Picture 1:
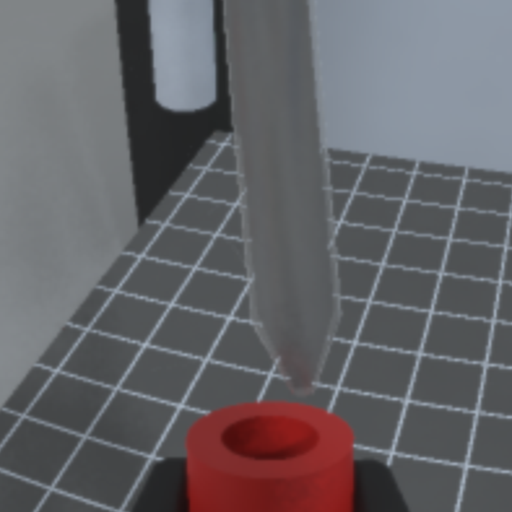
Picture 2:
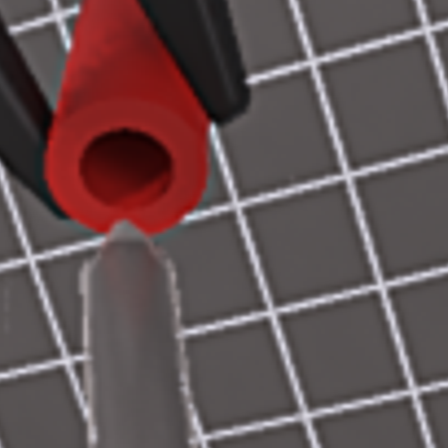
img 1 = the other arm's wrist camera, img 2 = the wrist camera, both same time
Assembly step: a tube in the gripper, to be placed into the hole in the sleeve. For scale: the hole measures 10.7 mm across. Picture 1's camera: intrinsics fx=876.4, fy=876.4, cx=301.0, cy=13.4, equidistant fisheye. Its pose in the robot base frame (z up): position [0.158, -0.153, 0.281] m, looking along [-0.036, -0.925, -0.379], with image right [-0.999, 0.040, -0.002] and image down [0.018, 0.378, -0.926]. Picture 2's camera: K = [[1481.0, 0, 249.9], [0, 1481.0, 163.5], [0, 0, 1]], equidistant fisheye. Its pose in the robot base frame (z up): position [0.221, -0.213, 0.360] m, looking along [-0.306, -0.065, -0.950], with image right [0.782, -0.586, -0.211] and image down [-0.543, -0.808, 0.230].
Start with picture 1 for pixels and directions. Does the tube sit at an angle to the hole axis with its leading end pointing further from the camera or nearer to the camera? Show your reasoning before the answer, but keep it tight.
If it were straight, the tube would be seen about 65° from end-on
It's seen about 69° from end-on
Its tail end leans 69 - 65 = 4° further from the camera, so its leading end points nearer to the camera
Final answer: Nearer

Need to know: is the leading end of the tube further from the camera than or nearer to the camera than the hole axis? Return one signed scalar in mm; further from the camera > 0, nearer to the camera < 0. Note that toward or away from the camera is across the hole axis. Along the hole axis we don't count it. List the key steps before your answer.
Picture 1: leading end at [303, 392], hole at [270, 436]
Picture 2: leading end at [124, 229], hole at [126, 169]
Let g be the gap along the axis, d the offset away from picture 1's camera, and s the offset to the right in picture 1
s ≈ 3.7 mm
In picture 1 it looks 5.1 mm out along the axis: 0.88 g + 0.47 d - 0.01 s = 5.1
In picture 2 it looks 0.6 mm across the axis (right is positive): 0.72 d - 0.69 s = 0.6
Solving: g = 3.5 mm, d = 4.4 mm
Final answer: 4.4

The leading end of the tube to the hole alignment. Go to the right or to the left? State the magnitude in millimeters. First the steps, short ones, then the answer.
Leading end at [303, 392], hole at [270, 436]
Gap along the axis ≈ 3.5 mm
Pushed straight in, it lands at [303, 419]
Its miss has a component of 33.2 px to the right
Scale that way ≈ 9.01 px/mm
Offset = 33.2 / 9.01 = 3.7 mm
Final answer: Left, 3.7 mm
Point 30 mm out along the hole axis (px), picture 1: [267, 172]
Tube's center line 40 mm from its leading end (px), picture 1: [272, 38]
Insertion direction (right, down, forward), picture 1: [0.00, 1.00, 0.01]
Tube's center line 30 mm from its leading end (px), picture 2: [139, 405]
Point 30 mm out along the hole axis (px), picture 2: [106, 335]
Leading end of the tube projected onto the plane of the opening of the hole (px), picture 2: [126, 212]

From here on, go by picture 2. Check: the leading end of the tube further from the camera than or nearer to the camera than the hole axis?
Further

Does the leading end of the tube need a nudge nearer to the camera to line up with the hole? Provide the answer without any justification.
Yes
